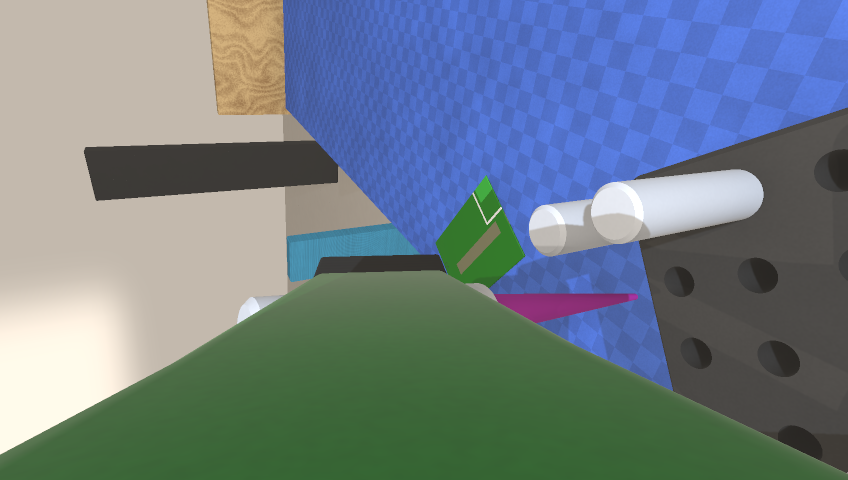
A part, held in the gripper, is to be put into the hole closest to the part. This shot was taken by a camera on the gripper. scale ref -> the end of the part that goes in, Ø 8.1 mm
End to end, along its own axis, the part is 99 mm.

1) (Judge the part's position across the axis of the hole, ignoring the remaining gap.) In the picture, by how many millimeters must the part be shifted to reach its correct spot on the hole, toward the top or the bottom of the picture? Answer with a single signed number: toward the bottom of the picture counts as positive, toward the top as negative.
-0.6 mm
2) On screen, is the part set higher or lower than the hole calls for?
lower
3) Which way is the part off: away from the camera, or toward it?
away
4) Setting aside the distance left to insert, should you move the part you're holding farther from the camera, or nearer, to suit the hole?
Nearer
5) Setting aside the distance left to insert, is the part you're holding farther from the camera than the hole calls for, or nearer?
Farther
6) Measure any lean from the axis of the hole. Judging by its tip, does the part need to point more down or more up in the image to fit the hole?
up
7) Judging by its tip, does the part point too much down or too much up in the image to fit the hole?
down
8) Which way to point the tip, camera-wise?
Toward the camera.
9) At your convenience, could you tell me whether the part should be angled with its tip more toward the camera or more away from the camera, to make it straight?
Toward
